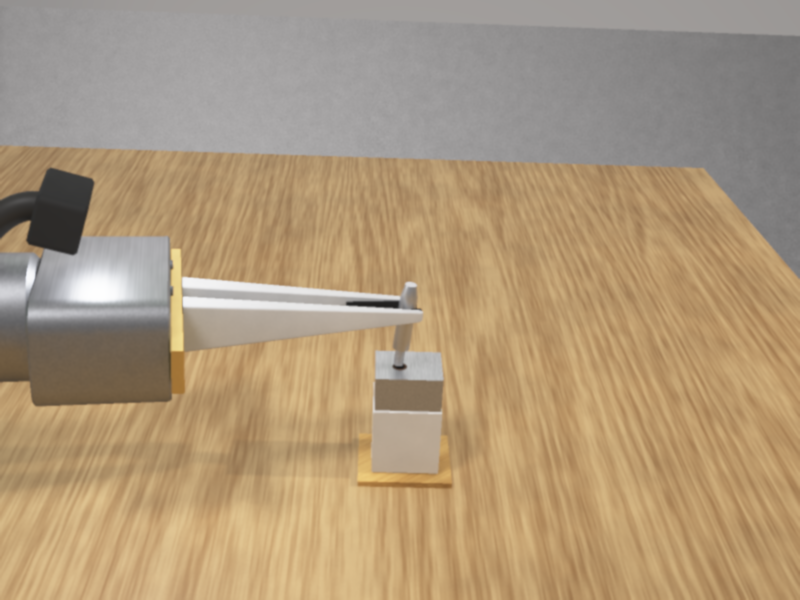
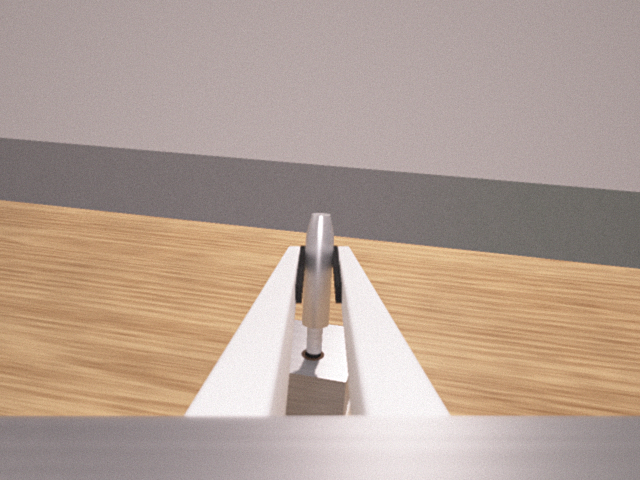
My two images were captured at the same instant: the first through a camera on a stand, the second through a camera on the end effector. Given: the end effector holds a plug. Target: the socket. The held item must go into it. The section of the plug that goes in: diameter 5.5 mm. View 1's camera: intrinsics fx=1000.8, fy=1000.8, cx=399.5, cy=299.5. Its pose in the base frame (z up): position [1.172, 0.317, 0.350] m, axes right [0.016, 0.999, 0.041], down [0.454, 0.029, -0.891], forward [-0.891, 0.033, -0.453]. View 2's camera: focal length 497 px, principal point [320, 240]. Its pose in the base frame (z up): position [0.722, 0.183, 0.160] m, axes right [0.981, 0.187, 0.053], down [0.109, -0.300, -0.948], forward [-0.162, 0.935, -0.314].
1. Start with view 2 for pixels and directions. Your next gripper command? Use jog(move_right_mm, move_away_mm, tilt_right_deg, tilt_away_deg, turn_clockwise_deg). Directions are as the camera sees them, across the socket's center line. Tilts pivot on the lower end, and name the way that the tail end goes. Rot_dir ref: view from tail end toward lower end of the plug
jog(-0.3, 1.1, 0, -6, 0)
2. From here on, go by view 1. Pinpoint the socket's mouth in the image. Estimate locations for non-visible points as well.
[399, 366]
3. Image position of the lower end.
[398, 364]
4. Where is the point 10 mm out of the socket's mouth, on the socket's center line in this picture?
[400, 350]
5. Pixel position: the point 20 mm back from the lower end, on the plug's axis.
[403, 333]
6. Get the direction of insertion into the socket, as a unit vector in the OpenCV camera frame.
[-0.04, 0.89, 0.45]
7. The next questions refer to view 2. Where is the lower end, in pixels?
[313, 352]
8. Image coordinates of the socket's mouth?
[312, 354]
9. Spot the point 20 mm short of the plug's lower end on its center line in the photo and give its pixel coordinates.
[316, 298]
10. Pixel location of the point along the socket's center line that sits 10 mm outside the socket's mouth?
[314, 329]
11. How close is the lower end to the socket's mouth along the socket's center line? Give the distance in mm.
1.3 mm
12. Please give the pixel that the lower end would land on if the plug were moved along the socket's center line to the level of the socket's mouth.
[313, 356]
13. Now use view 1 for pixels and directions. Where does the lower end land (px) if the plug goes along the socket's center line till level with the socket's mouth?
[397, 366]
